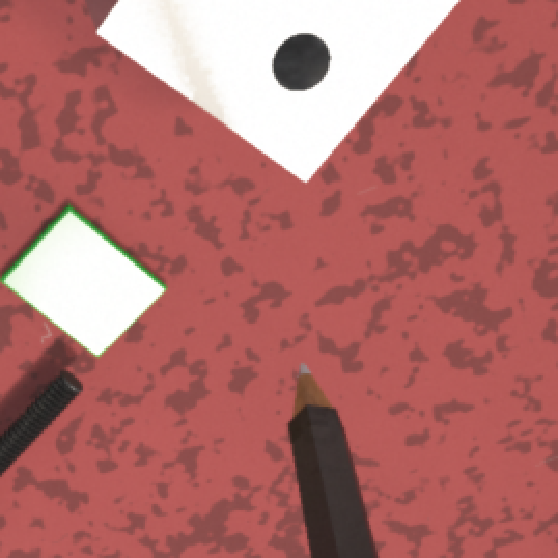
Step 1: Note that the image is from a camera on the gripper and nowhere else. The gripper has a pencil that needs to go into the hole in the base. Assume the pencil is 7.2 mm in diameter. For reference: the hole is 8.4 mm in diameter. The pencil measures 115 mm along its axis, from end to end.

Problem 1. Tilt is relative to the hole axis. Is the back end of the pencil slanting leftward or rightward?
It slants leftward.
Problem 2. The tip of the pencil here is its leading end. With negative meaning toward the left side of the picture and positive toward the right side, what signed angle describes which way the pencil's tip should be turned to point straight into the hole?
-8°
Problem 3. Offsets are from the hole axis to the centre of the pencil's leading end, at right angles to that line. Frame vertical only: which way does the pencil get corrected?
Toward the top
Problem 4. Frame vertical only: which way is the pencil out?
Toward the bottom
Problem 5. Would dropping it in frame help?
No
